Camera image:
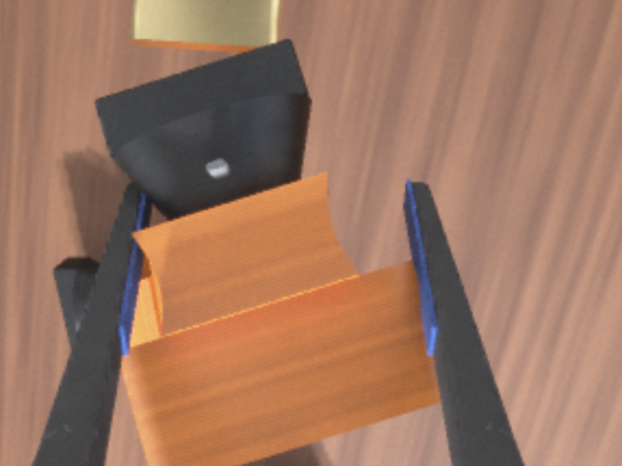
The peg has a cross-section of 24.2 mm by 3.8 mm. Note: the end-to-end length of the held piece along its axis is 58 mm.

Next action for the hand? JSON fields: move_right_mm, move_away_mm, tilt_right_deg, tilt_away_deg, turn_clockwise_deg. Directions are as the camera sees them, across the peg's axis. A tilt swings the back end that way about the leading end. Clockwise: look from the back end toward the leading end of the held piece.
{"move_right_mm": 0.7, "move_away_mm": 1.7, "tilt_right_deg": -21, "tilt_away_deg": 3, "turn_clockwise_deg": 4}
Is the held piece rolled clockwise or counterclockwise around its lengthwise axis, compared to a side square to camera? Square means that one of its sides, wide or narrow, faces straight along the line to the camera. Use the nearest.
Counterclockwise
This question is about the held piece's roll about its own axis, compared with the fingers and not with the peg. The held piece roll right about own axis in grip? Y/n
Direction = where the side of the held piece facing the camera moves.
No
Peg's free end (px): [204, 46]
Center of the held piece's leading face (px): [197, 78]
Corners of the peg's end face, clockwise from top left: [129, 38], [277, 48], [277, 55], [133, 45]
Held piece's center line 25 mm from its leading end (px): [242, 228]
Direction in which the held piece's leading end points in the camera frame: [-0.30, -0.95, 0.13]
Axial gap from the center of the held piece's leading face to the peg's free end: 5.8 mm
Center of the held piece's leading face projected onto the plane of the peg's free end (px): [199, 43]
